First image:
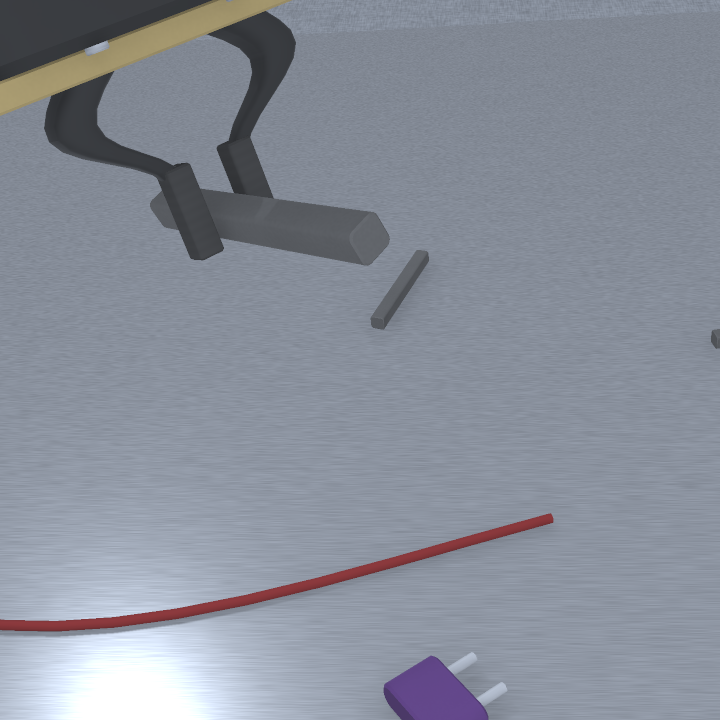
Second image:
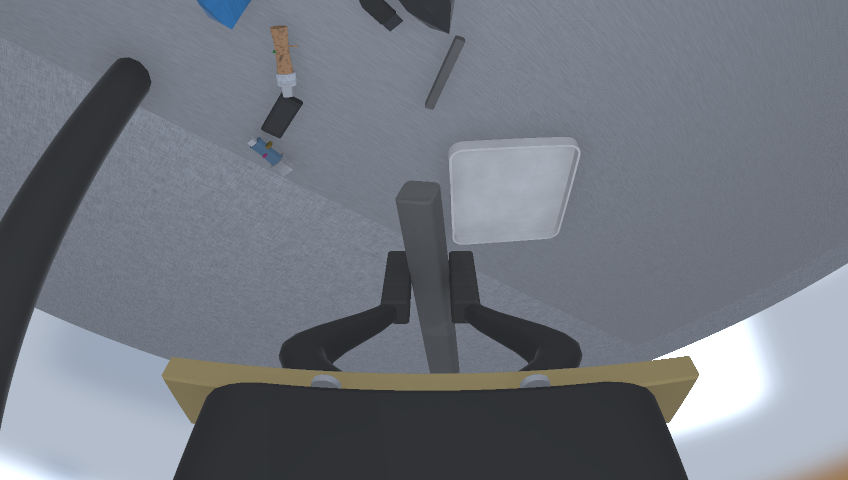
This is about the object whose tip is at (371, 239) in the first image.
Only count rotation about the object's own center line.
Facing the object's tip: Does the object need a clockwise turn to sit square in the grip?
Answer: Yes

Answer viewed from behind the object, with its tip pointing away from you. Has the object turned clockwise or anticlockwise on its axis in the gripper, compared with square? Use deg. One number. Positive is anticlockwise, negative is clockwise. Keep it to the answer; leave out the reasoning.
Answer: -17
